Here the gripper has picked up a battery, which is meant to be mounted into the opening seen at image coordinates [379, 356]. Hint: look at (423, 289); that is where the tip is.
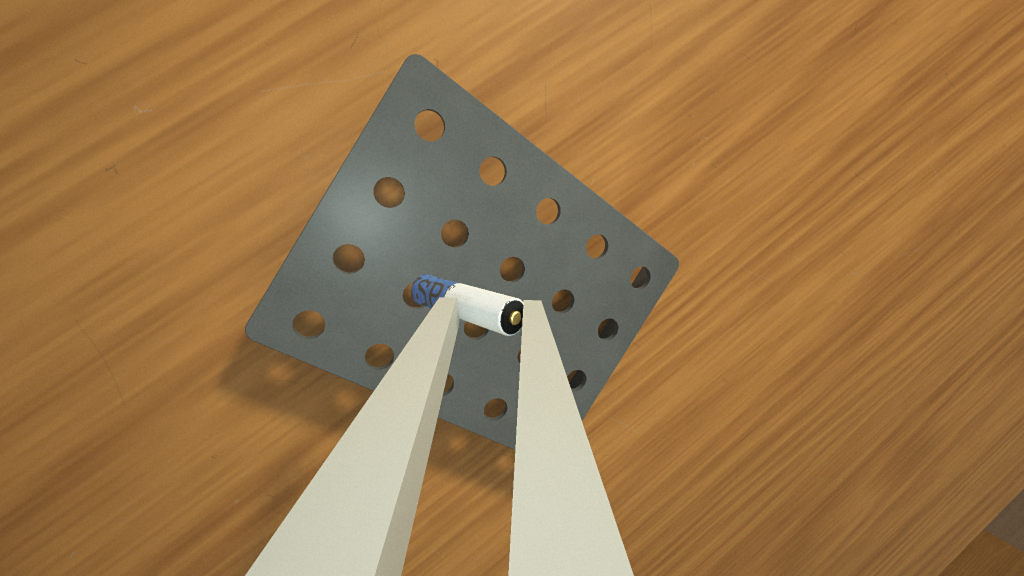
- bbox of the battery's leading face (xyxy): [410, 274, 436, 303]
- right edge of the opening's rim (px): (393, 353)
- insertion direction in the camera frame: [-0.31, -0.22, 0.92]
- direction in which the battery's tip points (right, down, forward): [-0.70, -0.17, 0.70]
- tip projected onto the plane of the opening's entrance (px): (410, 263)
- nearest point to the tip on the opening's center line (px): (382, 411)
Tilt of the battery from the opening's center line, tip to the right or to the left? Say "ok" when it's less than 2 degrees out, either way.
left
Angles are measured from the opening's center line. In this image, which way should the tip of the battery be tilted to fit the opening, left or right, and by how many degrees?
Right, 26 degrees
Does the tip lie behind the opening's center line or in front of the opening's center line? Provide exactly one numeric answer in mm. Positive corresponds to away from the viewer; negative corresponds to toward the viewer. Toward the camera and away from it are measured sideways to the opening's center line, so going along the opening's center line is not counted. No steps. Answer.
-41.0
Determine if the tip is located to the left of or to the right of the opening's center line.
right
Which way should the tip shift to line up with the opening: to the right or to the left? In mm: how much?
left, 21.6 mm
